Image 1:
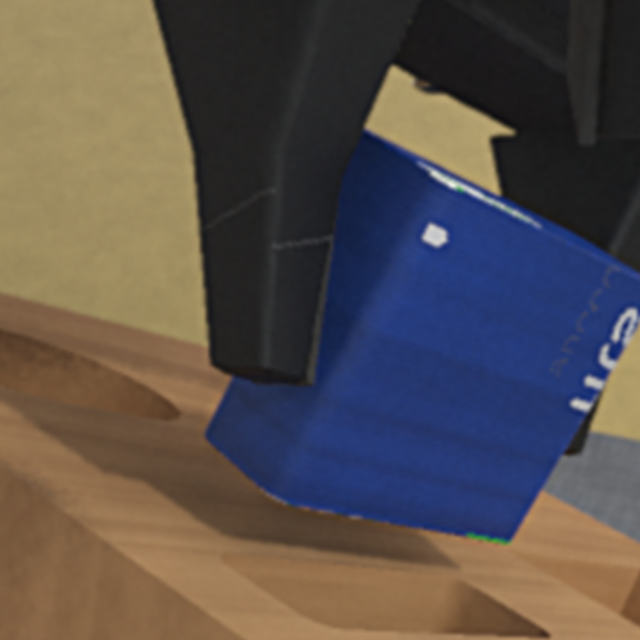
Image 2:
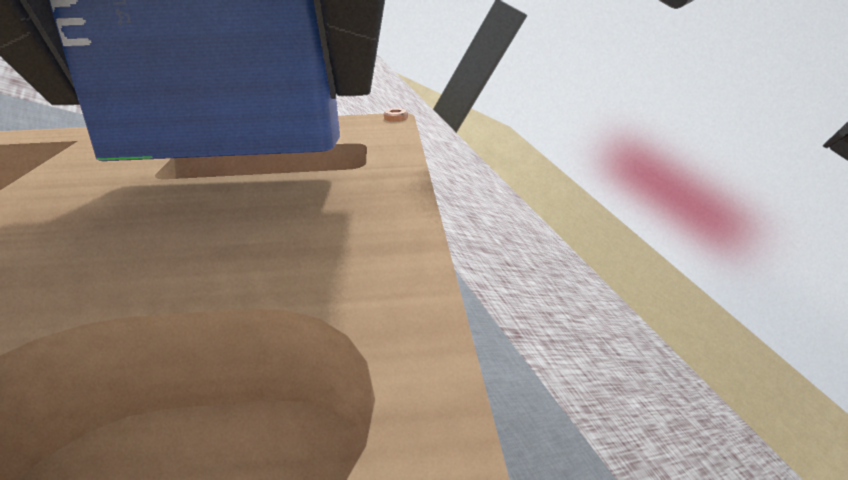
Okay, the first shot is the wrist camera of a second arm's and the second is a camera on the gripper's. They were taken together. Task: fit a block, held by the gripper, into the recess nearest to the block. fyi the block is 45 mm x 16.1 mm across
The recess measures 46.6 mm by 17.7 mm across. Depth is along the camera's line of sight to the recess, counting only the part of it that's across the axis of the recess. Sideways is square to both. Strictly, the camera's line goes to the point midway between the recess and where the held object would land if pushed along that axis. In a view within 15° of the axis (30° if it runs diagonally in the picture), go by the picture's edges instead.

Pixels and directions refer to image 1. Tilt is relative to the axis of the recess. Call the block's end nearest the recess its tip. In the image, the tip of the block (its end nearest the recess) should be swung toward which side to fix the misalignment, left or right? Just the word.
right
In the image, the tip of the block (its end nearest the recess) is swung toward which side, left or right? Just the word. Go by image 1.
left
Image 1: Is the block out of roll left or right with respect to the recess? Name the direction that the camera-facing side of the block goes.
Left
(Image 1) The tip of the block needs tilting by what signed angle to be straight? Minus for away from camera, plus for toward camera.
+4°
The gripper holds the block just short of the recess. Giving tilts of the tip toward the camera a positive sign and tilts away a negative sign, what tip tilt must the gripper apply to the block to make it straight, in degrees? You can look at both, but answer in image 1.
+4°
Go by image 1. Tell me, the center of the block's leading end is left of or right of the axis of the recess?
Left
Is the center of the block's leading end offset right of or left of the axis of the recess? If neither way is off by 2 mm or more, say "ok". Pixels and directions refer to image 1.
Left
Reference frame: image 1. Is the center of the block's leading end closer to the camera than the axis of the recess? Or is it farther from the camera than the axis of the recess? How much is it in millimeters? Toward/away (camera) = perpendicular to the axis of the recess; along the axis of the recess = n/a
Farther, 11.3 mm
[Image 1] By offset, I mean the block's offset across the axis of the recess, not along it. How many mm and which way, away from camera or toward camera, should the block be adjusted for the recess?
11.3 mm toward the camera.
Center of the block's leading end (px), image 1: (367, 493)
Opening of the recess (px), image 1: (398, 599)
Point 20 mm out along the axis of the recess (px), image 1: (467, 439)
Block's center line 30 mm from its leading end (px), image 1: (489, 272)
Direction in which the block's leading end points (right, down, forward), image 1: [-0.48, 0.83, 0.27]
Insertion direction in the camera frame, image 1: [-0.39, 0.90, 0.21]
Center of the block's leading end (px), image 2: (225, 147)
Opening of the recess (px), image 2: (266, 159)
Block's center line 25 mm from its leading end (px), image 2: (199, 11)
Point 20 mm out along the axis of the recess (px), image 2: (249, 71)
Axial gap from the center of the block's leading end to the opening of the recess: 7.9 mm
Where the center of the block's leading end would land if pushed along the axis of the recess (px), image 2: (234, 183)
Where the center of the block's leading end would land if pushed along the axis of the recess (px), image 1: (343, 551)
